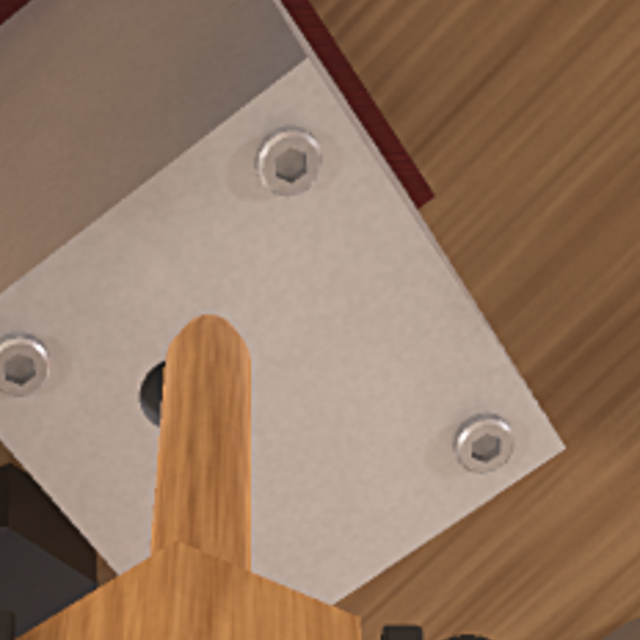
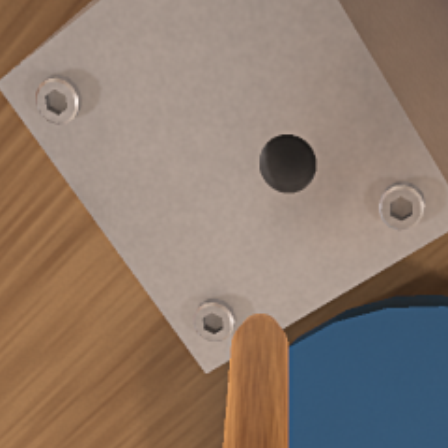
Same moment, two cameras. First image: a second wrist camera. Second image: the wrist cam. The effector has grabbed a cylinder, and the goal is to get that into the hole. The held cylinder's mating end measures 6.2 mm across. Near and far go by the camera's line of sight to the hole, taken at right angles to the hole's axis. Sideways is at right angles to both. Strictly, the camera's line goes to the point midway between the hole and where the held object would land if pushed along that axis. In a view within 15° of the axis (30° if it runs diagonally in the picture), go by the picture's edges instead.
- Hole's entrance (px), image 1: (178, 394)
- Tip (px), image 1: (208, 341)
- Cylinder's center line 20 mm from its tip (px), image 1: (203, 467)
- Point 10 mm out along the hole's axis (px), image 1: (195, 447)
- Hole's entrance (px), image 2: (287, 164)
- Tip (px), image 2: (260, 331)
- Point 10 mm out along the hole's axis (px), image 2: (272, 193)
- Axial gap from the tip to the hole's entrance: 17.9 mm
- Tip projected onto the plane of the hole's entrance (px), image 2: (286, 269)
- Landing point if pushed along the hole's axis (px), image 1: (176, 250)

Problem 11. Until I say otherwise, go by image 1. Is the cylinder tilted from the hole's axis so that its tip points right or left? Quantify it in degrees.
9 deg right

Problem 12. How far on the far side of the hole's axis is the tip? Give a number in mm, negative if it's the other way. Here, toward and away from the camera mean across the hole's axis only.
-12.0
